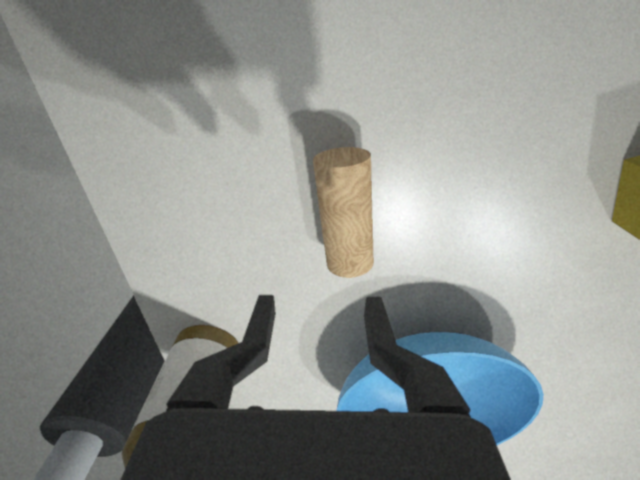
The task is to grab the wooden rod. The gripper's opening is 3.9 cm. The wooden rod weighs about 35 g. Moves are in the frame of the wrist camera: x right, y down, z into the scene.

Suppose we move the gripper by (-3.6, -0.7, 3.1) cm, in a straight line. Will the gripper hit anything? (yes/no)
no

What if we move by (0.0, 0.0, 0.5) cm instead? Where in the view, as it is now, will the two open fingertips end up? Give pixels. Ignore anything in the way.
(276, 303) and (363, 304)

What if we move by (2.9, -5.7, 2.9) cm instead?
(338, 185) and (412, 186)
